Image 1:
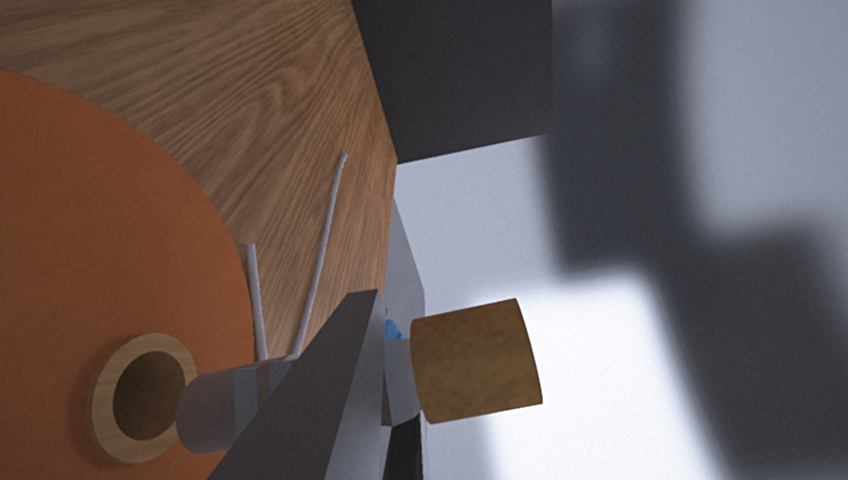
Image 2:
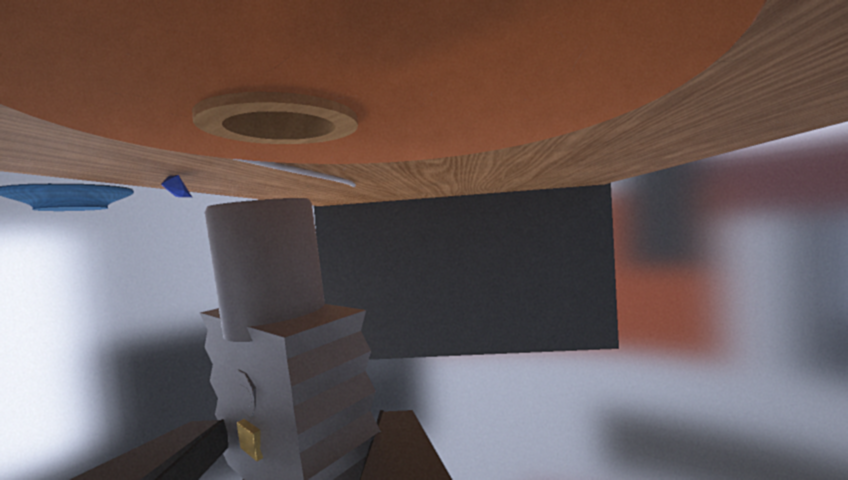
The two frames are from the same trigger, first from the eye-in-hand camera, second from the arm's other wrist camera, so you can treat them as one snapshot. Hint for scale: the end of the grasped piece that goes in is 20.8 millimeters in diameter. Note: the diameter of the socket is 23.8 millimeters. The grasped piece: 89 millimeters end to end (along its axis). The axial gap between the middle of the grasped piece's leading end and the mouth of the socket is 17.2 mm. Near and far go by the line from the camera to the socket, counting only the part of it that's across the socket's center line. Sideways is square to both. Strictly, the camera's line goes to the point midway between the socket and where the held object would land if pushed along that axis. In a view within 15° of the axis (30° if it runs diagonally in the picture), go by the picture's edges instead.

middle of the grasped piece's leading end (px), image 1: (205, 412)
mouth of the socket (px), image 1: (153, 393)
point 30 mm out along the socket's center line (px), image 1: (250, 378)
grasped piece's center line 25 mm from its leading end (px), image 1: (290, 395)
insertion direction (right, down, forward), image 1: [-0.98, 0.18, 0.10]
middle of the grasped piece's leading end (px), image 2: (260, 202)
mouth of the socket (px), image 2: (281, 127)
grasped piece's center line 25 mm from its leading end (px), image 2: (276, 317)
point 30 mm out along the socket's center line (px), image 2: (293, 258)
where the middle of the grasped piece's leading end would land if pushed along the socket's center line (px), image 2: (253, 121)
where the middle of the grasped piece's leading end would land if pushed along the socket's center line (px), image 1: (148, 420)
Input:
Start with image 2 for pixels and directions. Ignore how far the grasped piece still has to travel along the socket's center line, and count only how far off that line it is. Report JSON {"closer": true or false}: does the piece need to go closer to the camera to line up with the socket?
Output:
{"closer": false}
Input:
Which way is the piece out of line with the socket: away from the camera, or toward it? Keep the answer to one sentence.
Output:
It is out of line toward the camera.
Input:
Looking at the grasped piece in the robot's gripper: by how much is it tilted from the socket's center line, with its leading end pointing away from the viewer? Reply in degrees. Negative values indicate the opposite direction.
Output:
-0.9
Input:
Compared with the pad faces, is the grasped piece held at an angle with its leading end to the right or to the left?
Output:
left
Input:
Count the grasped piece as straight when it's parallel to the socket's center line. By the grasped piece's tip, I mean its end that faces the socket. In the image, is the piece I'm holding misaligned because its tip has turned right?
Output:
No
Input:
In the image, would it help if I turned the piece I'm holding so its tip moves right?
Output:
Yes
